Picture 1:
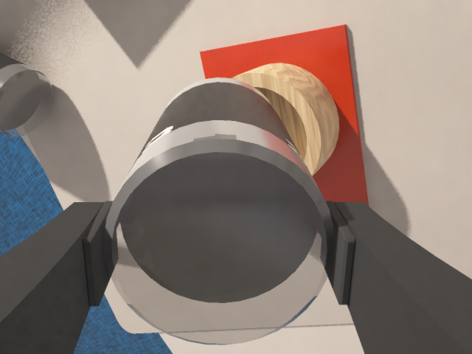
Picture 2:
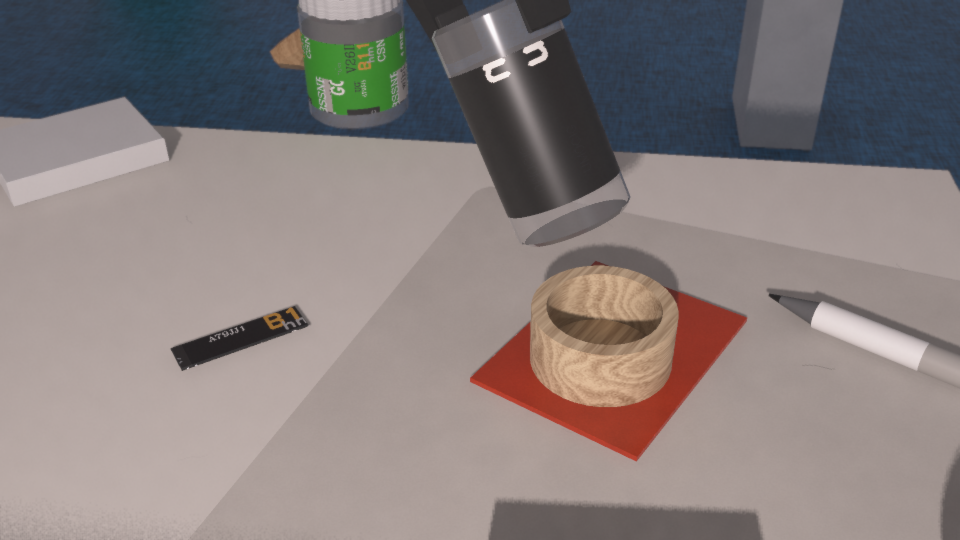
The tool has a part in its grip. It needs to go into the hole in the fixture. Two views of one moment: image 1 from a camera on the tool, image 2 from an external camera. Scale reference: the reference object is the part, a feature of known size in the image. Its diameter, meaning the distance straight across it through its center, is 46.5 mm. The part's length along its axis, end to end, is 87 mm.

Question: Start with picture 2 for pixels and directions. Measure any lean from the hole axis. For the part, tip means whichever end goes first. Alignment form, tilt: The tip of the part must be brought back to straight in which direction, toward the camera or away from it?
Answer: The tip must be brought back 17° away from the camera.
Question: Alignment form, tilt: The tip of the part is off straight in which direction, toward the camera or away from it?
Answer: The tip is off straight by 17° toward the camera.
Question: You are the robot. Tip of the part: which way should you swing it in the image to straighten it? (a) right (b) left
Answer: b
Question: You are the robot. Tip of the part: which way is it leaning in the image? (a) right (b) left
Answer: a
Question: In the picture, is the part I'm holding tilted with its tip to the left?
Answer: No
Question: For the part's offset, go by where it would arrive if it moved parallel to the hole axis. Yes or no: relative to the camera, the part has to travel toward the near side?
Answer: No
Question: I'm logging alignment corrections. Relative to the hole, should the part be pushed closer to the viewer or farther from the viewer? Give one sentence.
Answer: It should be pushed farther from the viewer.
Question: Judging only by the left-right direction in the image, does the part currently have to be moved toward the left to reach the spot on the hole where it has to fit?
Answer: No
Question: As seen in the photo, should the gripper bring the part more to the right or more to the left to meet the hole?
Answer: It should bring it more to the right.
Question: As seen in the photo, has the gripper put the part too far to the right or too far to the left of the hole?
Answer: It has put it too far to the left.
